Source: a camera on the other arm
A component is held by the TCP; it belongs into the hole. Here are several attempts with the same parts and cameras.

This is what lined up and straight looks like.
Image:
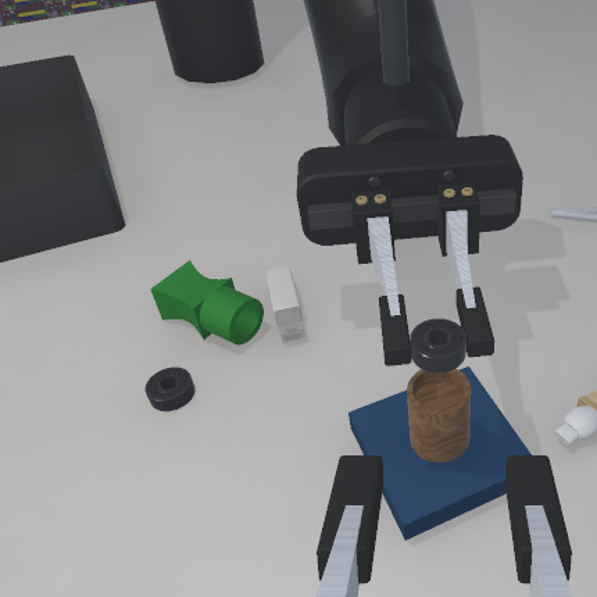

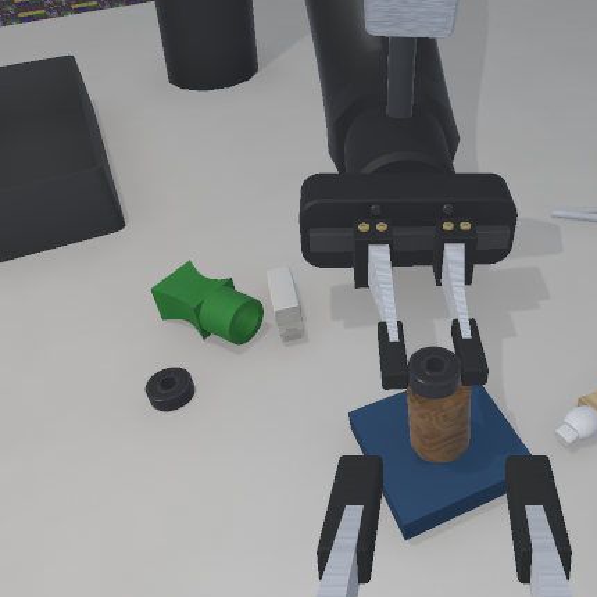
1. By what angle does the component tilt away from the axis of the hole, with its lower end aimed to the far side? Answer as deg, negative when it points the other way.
-2

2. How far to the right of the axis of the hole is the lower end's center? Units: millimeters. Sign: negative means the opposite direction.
-2

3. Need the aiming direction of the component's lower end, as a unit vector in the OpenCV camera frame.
[-0.08, 0.78, 0.62]

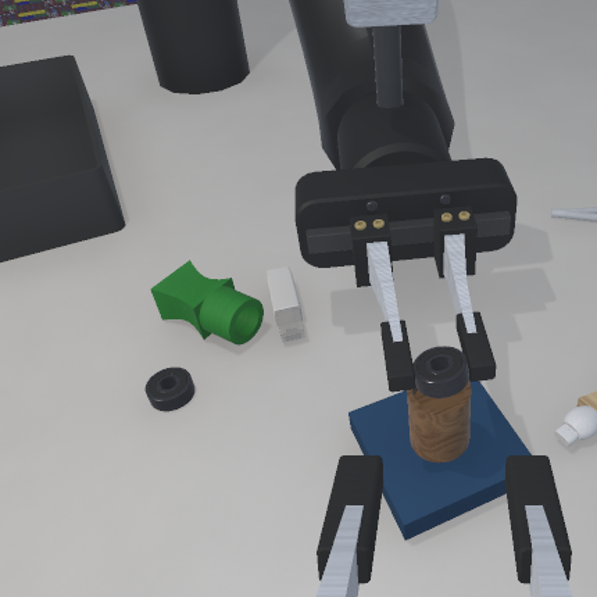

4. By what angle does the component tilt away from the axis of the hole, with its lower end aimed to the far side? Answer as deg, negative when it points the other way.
-6

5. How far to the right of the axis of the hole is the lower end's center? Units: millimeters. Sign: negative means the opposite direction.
1

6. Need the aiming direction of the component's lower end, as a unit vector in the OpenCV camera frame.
[0.14, 0.81, 0.57]

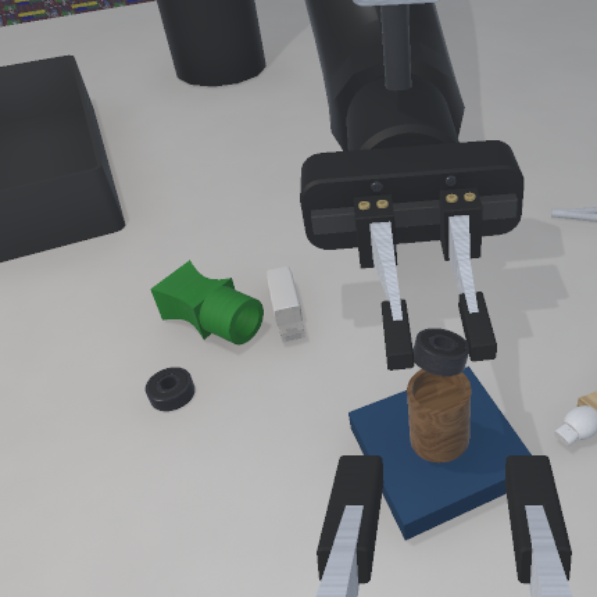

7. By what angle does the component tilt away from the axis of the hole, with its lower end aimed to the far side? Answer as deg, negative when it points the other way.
-15

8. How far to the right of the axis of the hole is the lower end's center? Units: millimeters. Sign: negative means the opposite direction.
0

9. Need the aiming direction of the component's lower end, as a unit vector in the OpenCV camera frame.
[-0.23, 0.88, 0.43]

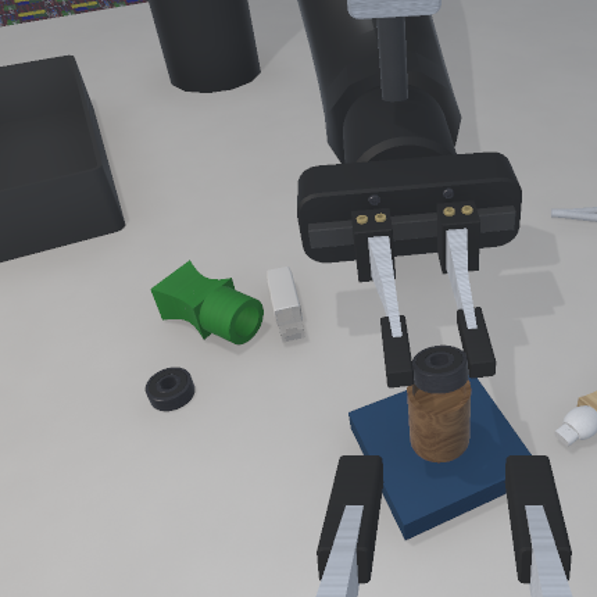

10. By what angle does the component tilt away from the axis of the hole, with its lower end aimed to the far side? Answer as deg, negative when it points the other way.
-14

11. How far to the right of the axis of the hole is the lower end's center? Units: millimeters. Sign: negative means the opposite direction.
1

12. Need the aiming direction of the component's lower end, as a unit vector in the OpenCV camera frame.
[0.08, 0.89, 0.45]

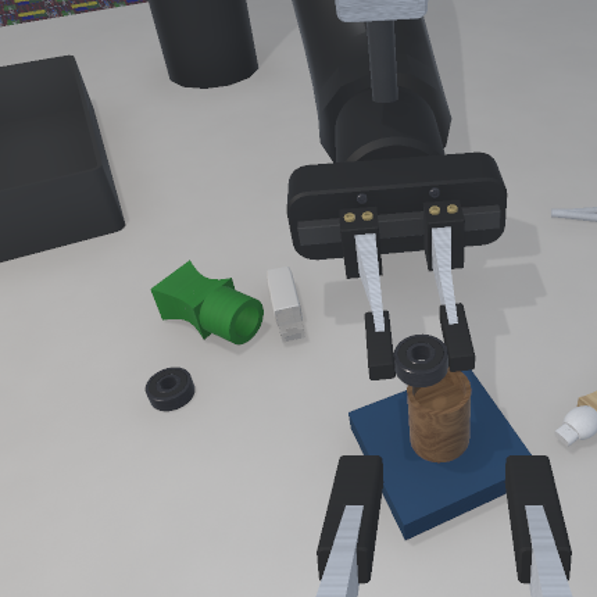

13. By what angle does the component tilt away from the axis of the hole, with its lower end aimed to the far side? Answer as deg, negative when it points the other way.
0

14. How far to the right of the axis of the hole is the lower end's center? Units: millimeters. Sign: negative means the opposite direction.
-7

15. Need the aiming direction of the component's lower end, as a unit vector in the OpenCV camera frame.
[0.01, 0.76, 0.65]

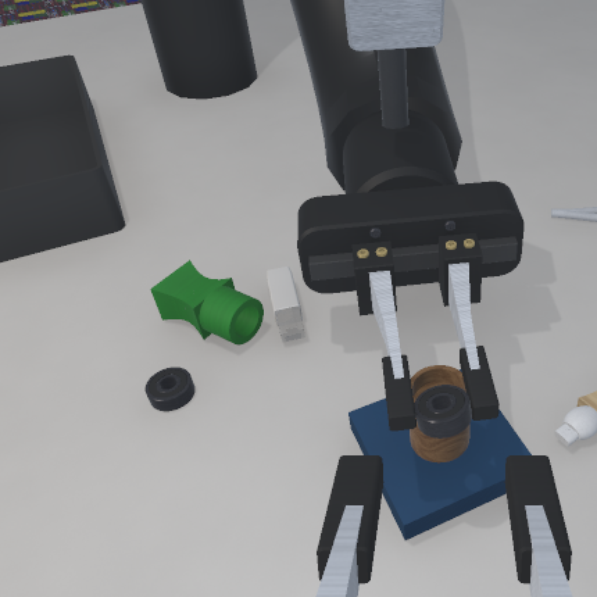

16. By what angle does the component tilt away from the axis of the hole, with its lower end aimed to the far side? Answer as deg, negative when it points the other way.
-10

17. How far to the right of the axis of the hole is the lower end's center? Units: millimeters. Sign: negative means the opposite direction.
2

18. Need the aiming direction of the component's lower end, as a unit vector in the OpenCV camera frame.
[0.15, 0.85, 0.51]

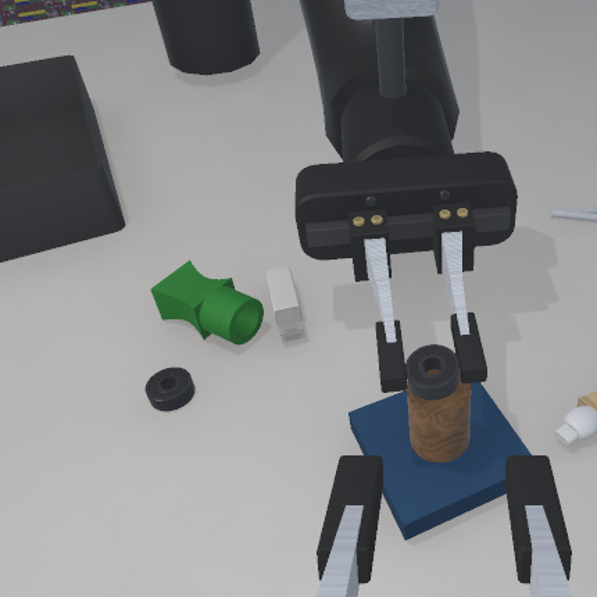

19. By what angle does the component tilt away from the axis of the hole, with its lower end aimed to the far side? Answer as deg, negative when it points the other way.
6

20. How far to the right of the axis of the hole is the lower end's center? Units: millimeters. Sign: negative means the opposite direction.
-2

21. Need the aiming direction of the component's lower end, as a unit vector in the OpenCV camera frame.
[0.08, 0.68, 0.73]
